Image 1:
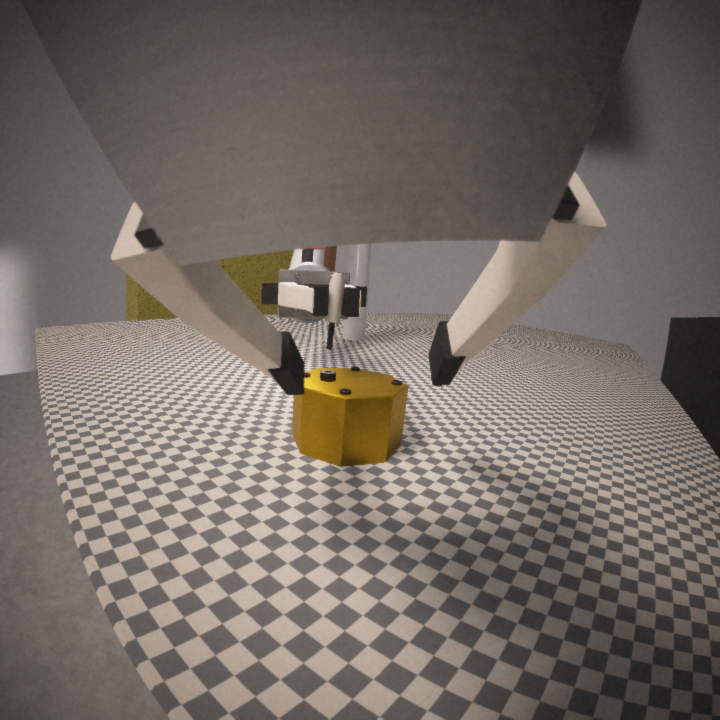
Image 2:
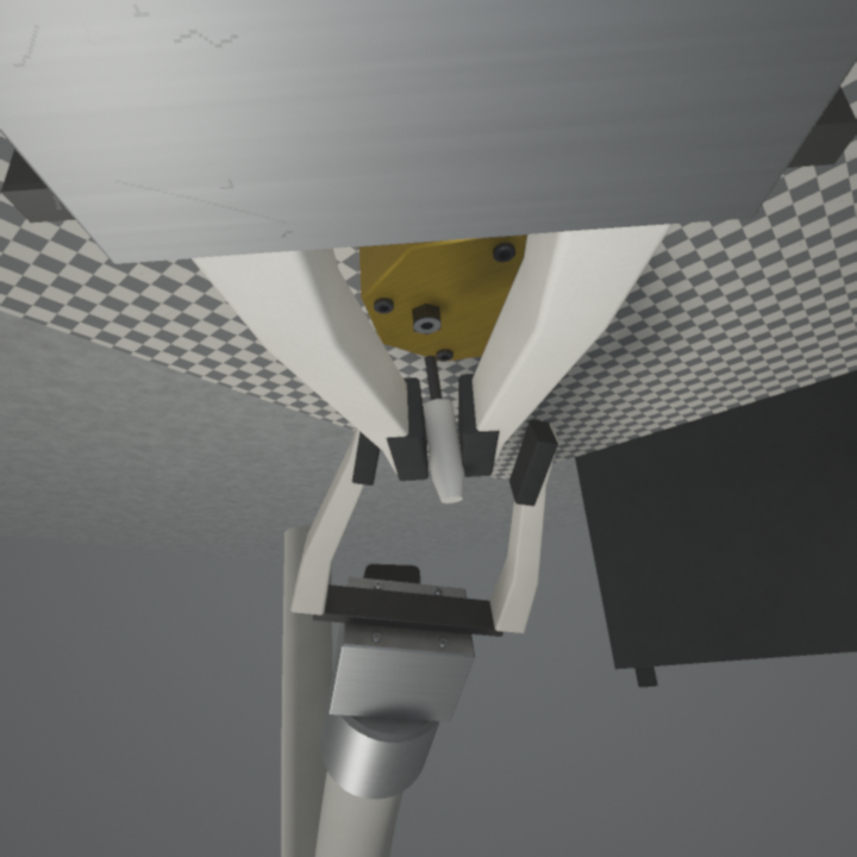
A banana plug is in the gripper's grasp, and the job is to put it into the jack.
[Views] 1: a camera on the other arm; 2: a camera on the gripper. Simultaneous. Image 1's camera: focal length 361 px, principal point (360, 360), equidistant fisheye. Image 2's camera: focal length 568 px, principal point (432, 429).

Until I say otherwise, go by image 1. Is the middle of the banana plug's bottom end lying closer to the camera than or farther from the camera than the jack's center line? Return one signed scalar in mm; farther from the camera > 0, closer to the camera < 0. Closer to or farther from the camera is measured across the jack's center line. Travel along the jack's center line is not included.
3
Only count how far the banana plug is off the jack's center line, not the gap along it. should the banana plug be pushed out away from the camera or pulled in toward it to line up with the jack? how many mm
pulled in toward the camera, 3 mm
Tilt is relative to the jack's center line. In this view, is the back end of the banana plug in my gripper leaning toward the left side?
No
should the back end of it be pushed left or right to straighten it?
left
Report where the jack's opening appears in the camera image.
(328, 371)
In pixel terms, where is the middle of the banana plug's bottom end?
(328, 349)
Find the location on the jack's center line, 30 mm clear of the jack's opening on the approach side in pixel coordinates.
(331, 325)
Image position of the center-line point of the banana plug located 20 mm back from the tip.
(332, 318)
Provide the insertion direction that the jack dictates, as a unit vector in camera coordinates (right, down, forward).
[-0.08, 0.98, 0.20]
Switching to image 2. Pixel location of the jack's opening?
(427, 325)
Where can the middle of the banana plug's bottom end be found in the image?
(430, 357)
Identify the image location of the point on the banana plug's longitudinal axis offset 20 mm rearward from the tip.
(438, 411)
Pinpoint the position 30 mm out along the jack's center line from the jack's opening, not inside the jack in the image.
(434, 404)
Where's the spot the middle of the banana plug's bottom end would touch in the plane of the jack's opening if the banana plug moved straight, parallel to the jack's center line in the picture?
(426, 321)
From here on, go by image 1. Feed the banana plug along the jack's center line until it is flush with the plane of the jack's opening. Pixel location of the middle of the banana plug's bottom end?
(327, 370)
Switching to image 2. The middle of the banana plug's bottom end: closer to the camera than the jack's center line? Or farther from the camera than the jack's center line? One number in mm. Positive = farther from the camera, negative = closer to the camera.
-3
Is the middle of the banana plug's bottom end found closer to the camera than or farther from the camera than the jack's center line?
Closer
